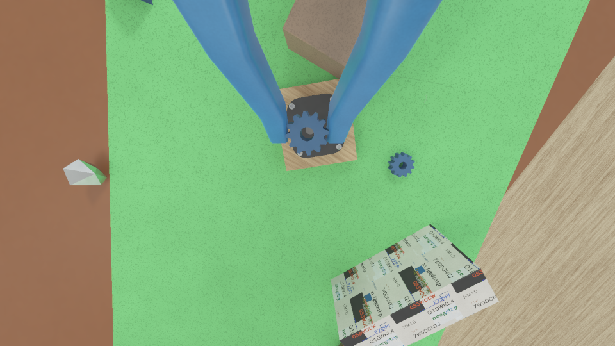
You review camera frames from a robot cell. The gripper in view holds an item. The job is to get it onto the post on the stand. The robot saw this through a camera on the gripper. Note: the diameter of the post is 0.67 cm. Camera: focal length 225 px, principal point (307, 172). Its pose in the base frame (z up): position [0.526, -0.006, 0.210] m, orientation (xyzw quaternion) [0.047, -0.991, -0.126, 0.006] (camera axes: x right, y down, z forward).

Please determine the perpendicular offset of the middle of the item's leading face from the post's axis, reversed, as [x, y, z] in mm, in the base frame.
[-1.7, 0.9, 0.0]
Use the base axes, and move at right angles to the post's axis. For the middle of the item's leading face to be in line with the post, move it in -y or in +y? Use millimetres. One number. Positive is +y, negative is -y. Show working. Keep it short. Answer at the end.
Move right ≈ 1.6 mm, along [-1.00, -0.09, 0.00]
Move down in the image ≈ 1.1 mm, along [-0.09, 1.00, 0.00]
y: 1.6 × -0.09 + 1.1 × 1.0 = 1.0 mm
So: 1.0
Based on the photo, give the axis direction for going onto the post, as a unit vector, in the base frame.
[0.00, 0.00, -1.00]
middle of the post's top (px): (310, 129)
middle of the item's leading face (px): (308, 131)
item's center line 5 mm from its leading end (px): (307, 133)
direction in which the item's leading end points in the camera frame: [0.08, -0.31, 0.95]
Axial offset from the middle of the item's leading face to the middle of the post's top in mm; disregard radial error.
Can't tell exactly from nearly end-on: roughly 35 to 52 mm. A look from the side would settle it.
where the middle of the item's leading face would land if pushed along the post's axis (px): (308, 127)
